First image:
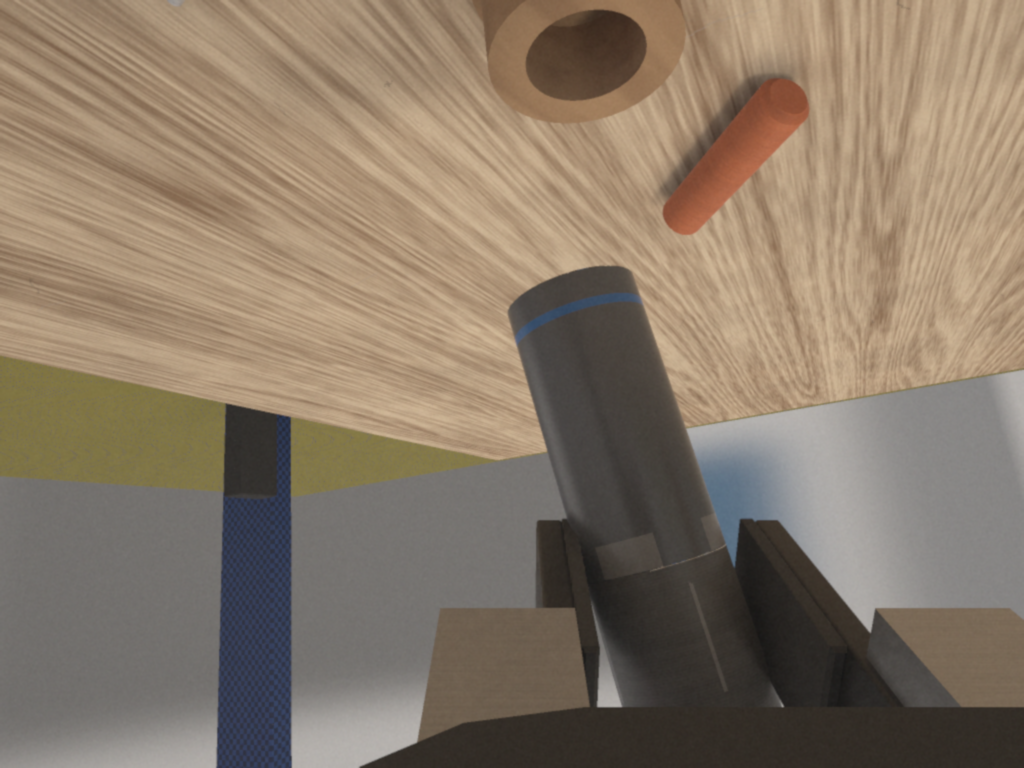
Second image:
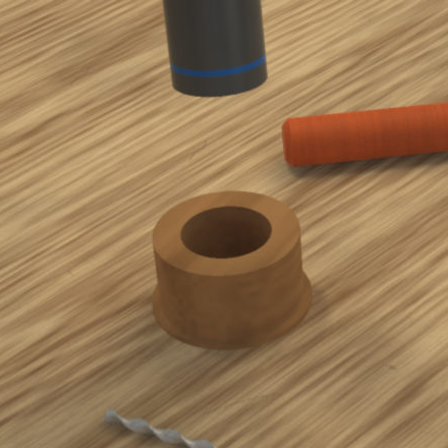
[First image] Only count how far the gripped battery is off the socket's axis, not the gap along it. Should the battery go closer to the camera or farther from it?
Farther
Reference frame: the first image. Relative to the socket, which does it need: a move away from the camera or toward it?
away
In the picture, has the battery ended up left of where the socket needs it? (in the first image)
Yes
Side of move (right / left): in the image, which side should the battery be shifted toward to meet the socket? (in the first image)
Right
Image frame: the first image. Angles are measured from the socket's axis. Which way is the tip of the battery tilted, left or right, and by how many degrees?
Left, 9.8 degrees
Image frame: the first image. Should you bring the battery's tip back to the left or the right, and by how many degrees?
The right, 9.8°
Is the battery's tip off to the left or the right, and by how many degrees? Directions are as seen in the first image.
The left, 9.8°
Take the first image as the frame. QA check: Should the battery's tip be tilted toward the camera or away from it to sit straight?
The tip should be tilted 3.7° away from the camera.
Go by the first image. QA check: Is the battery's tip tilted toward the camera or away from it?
The tip is tilted 3.7° toward the camera.
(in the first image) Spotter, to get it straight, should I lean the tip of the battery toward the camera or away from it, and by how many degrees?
Away from the camera, 3.7°
